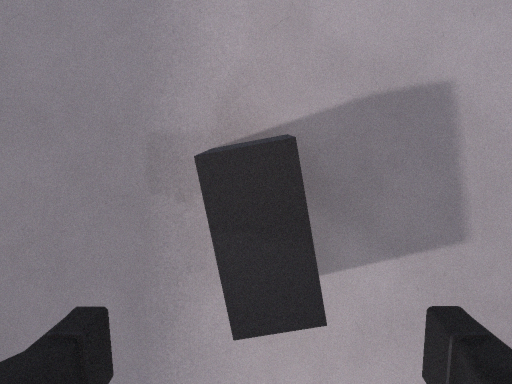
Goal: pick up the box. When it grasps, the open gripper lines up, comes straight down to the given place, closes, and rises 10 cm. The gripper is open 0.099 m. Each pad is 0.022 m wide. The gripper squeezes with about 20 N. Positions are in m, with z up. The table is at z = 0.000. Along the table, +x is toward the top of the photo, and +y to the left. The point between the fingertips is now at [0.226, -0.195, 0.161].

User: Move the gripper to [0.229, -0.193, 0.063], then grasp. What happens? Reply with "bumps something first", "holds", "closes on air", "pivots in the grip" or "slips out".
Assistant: holds
